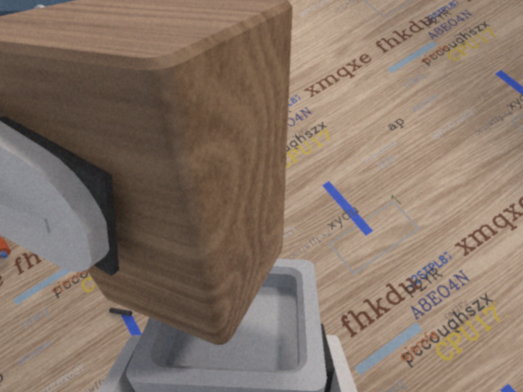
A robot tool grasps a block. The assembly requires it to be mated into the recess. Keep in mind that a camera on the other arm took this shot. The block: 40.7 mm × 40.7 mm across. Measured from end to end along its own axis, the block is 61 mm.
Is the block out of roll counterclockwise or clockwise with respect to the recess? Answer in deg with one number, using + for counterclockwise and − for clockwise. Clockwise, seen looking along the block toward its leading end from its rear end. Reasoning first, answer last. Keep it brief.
Across its leading end, its midline runs from x=148, y=252 to x=257, y=289
Matched to the recess, that would run from x=137, y=268 to x=263, y=271
So it's rolled about 21° clockwise
Answer: -21

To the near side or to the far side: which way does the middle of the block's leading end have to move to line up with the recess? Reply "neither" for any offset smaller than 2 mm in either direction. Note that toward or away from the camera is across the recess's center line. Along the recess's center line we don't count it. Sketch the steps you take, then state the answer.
Leading end at x=199, y=270, recess at x=235, y=309
Gap along the axis ≈ 14.8 mm
Pushed straight in, it lands at x=205, y=303
Its miss has a component of 10.0 px to the far side
Scale that way ≈ 2.18 px/mm
Offset = 10.0 / 2.18 = 4.6 mm
Answer: Near side

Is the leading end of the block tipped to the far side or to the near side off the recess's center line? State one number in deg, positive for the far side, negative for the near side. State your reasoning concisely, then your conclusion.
If it were straight, the block would be seen about 51° from end-on
It's seen about 43° from end-on
Its rear end leans 51 - 43 = 8° to the near side, so its leading end points to the far side
Answer: 8

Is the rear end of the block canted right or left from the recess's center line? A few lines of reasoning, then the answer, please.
Leading end at x=199, y=270
50 mm back along its center line: x=151, y=87
If it were straight, that would be at x=163, y=78
The difference has a component of 10.9 px left
At about 5.41 px/mm, that's 10.9 / 5.41 = 2.0 mm
Its rear end leans asin(2.0 / 50) = 2° that way, so its leading end points right
Answer: Left

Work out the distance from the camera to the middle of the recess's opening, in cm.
10.2 cm

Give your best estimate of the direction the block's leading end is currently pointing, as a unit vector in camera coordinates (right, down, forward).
[0.02, 0.66, 0.75]

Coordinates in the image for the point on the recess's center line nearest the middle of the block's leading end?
x=232, y=275
